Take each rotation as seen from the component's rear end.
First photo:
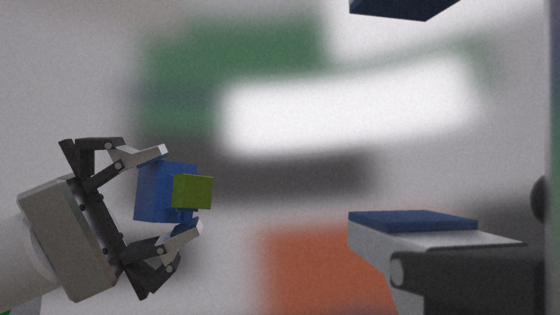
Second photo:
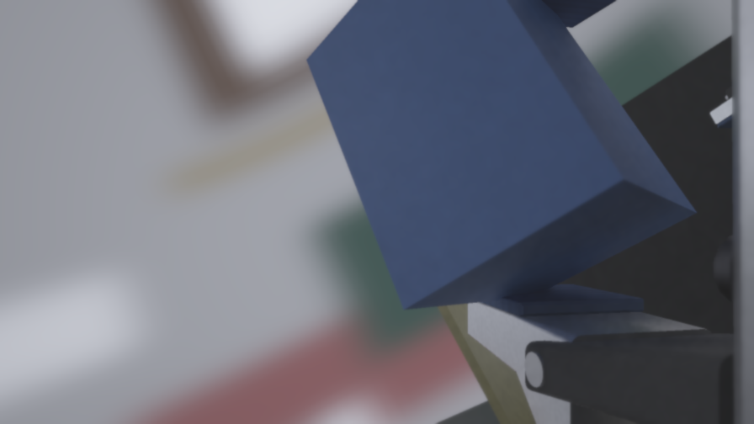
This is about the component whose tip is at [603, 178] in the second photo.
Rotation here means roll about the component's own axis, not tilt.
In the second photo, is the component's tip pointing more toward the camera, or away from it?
Away
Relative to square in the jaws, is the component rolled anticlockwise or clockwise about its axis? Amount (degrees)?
31 deg anticlockwise
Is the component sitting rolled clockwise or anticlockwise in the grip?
Anticlockwise
